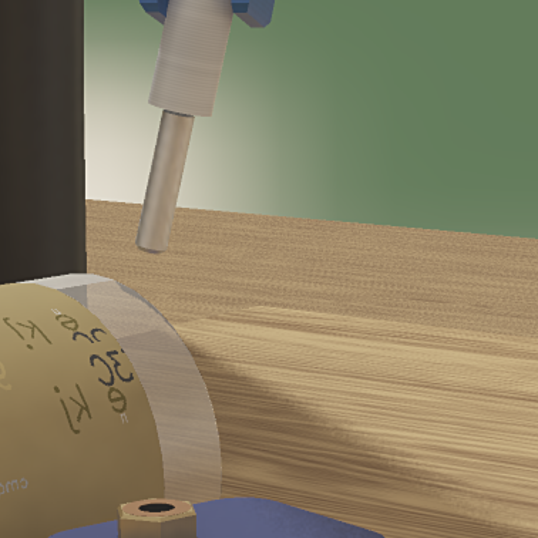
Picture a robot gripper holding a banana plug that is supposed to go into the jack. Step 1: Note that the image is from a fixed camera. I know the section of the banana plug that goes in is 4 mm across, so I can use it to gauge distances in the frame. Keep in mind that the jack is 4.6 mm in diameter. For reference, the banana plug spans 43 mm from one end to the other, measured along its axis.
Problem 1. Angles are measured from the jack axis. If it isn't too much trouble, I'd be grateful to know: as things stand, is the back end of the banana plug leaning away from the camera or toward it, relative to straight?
Toward

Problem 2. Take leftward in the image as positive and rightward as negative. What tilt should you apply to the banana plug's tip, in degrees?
-13°

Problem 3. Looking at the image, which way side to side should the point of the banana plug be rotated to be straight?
Right
